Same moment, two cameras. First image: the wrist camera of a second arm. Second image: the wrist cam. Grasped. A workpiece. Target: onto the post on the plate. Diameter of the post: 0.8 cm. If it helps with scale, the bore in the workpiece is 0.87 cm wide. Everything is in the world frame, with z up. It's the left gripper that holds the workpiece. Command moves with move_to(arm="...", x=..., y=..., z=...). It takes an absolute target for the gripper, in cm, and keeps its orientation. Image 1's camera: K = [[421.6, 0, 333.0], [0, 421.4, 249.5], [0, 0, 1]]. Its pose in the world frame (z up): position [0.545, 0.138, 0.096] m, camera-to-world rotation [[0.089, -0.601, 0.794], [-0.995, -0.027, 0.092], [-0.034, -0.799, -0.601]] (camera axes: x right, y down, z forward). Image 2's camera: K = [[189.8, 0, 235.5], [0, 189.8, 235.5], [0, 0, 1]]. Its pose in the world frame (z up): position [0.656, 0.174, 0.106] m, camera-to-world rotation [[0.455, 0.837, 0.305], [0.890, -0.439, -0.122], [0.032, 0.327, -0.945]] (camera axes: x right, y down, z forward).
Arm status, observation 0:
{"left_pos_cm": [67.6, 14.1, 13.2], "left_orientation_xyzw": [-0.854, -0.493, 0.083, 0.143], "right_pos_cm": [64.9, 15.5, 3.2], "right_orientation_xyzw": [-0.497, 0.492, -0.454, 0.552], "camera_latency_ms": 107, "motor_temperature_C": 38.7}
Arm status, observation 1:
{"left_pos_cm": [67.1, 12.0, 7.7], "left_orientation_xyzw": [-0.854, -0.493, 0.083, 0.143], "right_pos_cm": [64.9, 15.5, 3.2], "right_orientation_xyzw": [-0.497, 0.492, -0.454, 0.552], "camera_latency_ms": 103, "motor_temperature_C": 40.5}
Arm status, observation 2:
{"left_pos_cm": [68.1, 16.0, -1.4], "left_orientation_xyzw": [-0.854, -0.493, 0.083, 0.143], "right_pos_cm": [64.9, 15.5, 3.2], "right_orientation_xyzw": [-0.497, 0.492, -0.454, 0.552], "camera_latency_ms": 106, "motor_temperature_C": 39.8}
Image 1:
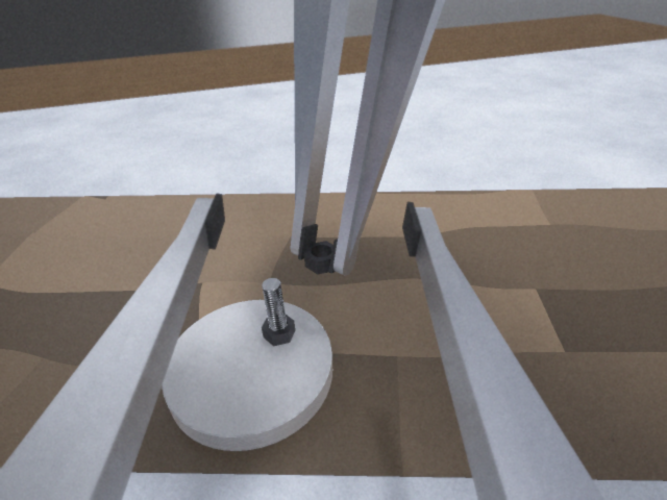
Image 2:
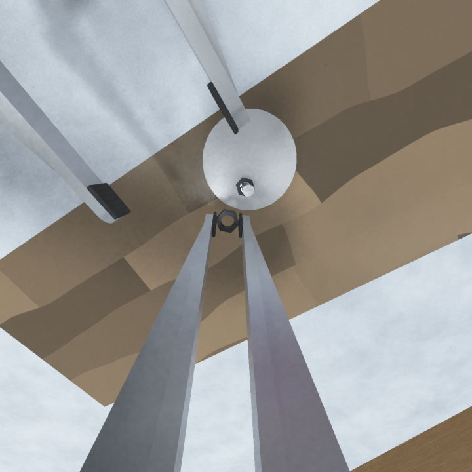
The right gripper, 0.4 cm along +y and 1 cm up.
move_to(arm="right", x=64.9, y=15.9, z=4.2)
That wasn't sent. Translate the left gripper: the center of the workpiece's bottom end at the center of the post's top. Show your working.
Now at [68.1, 16.0, -1.4]
Move by [-1.0, 2.0, -0.3]
x: 68.1 - 1.0 = 67.1
y: 16.0 + 2.0 = 18.0
z: -1.4 - 0.3 = -1.7
So: move_to(arm="left", x=67.1, y=18.0, z=-1.7)
